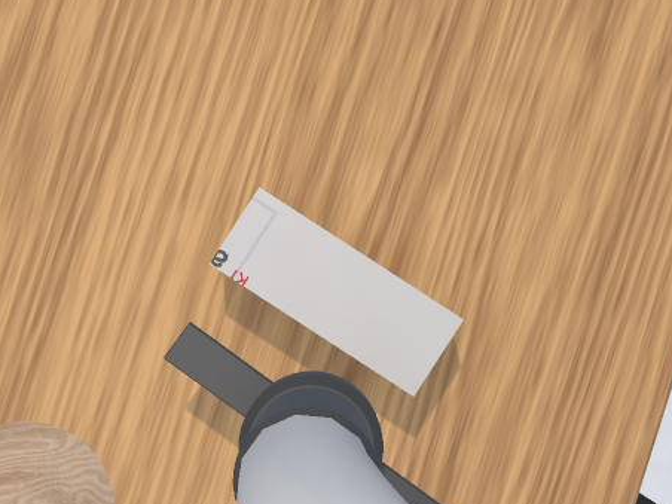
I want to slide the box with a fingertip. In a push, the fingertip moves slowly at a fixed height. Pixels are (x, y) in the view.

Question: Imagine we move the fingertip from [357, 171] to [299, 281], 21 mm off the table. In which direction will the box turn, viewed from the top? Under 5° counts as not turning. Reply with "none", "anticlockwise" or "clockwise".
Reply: anticlockwise
